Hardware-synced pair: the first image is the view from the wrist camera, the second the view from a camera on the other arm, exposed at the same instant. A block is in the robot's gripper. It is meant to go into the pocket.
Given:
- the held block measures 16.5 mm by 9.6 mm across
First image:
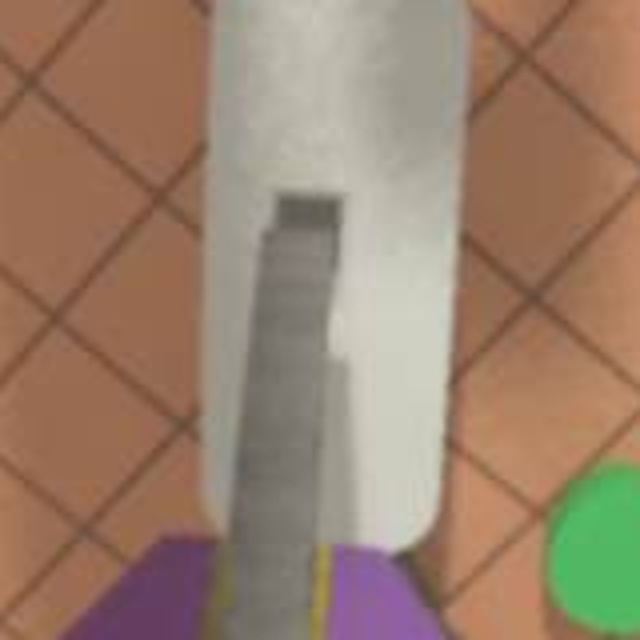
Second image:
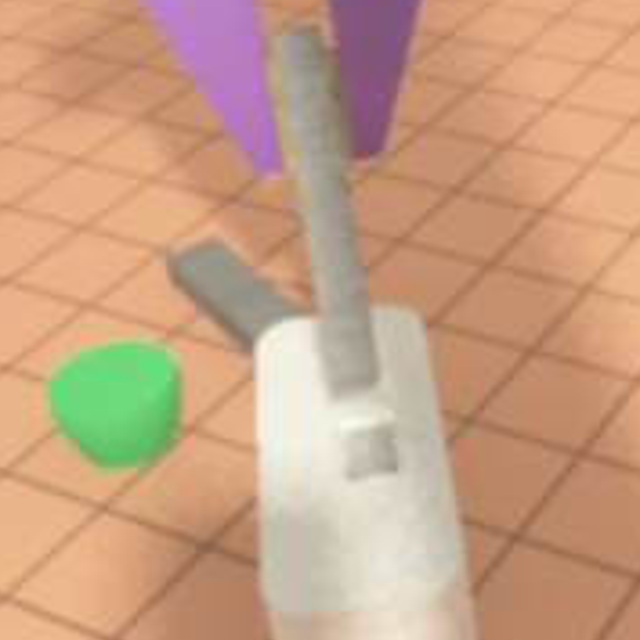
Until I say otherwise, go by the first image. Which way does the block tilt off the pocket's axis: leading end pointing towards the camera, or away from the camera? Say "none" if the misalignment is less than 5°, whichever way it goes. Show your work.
Leading end at (297, 266)
50 mm back along its center line: (270, 578)
If it were straight, that would be at (264, 396)
The difference has a component of 204.6 px away from the camera
At about 7.94 px/mm, that's 204.6 / 7.94 = 25.8 mm
Its tail end leans asin(25.8 / 50) = 31° that way, so its leading end points towards the camera
Answer: towards
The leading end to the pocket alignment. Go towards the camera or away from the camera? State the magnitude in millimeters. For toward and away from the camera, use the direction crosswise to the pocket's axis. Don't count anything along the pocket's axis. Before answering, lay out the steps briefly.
The first image: leading end at (297, 266), pocket at (305, 254)
The second image: leading end at (357, 383), pocket at (369, 445)
Let g be the gap along the axis, d the offset away from the first image's camera, and s the offset to the right in the first image
s ≈ -0.7 mm
In the first image it looks 2.0 mm out along the axis: 0.27 g + 0.96 d + 0.01 s = 2.0
In the second image it looks 13.1 mm out along the axis: 0.77 g + 0.62 d + 0.14 s = 13.1
Solving: g = 20.0 mm, d = -3.5 mm
Answer: away, 3.5 mm
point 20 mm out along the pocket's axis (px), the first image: (296, 291)
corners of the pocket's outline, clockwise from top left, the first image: (272, 197), (342, 201), (337, 310), (268, 305)
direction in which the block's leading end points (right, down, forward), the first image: [-0.01, -0.62, 0.78]
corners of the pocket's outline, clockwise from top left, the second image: (341, 424), (390, 416), (397, 468), (346, 476)
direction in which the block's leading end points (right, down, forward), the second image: [0.16, 0.99, 0.05]
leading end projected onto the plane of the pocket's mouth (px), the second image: (370, 456)
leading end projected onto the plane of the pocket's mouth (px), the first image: (305, 231)
